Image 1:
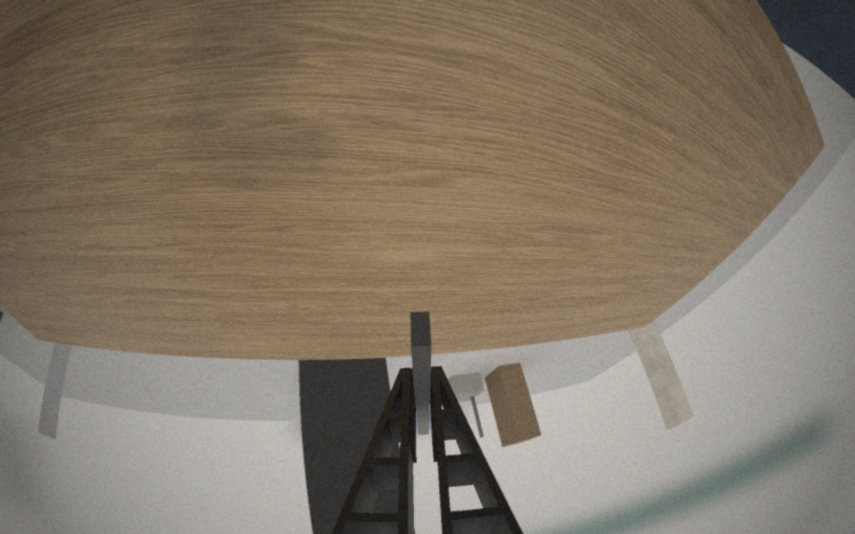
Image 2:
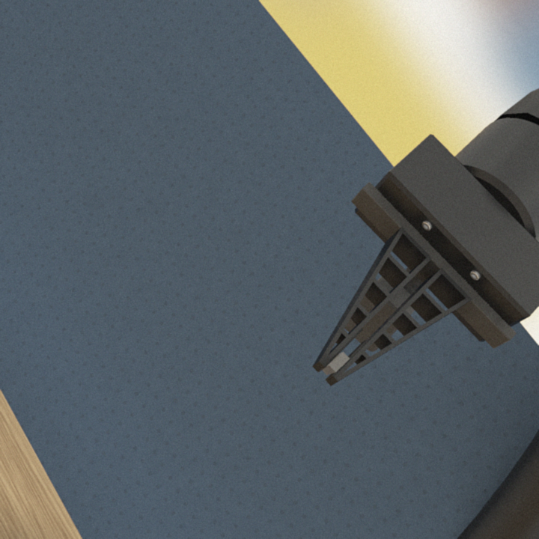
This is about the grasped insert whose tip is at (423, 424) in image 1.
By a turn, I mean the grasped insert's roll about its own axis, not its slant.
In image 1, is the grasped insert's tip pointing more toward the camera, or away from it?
Away
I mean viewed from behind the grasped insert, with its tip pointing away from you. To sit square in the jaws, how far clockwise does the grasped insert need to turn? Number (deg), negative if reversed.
-0.1
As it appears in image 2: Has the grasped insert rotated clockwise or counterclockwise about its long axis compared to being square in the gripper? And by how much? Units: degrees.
Counterclockwise, 0.1°
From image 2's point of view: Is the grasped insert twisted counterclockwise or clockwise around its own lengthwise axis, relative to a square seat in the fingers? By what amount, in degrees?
Counterclockwise, 0.1°
